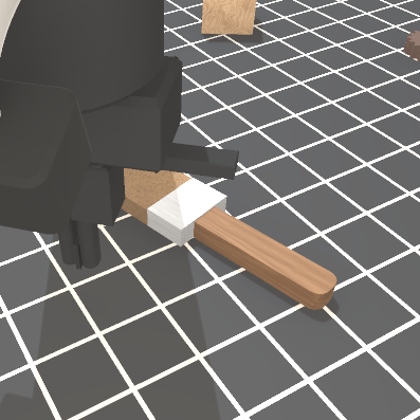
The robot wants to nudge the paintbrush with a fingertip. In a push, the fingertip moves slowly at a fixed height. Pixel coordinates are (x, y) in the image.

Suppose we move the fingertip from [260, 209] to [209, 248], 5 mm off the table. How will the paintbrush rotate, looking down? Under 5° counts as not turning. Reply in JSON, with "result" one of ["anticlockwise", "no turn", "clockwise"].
{"result": "clockwise"}
